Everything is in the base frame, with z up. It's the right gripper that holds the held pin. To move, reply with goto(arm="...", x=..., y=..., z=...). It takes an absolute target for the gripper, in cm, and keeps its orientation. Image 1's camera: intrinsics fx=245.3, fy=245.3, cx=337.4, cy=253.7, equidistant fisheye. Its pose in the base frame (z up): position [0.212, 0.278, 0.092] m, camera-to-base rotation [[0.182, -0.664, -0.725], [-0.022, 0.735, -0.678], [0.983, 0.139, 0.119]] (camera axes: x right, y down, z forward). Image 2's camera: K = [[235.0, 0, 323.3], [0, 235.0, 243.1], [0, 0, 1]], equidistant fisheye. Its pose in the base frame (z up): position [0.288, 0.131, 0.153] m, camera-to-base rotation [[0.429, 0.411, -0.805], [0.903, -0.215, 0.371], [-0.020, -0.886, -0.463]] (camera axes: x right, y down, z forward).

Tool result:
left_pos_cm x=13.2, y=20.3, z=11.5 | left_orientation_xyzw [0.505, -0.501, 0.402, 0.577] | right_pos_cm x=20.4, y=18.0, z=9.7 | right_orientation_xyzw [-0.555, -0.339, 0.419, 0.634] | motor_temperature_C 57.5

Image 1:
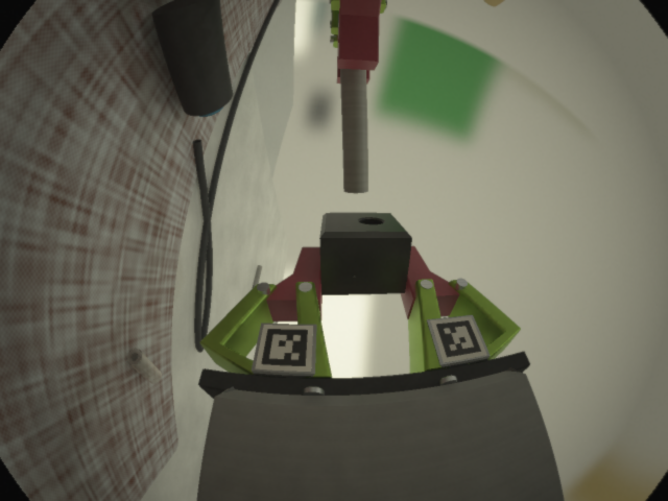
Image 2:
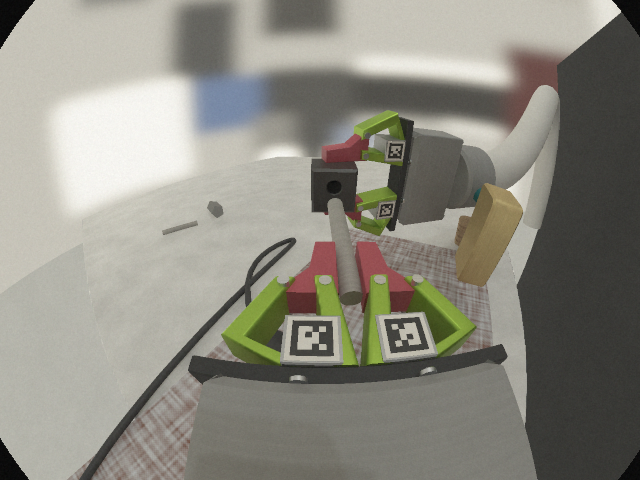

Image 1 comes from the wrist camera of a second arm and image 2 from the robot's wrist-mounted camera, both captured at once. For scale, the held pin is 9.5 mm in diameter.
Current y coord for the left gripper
20.3
